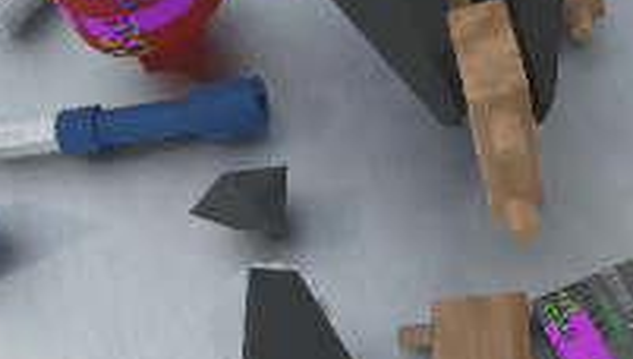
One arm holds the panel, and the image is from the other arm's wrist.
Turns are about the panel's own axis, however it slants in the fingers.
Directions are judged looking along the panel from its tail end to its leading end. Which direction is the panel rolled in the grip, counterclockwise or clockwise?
clockwise
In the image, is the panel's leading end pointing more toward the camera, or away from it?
toward
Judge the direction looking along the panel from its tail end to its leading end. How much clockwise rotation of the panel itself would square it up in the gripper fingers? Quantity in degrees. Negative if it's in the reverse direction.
-22
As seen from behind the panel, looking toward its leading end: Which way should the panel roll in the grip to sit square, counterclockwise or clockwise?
counterclockwise
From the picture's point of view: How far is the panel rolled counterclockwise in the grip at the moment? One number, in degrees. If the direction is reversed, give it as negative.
22
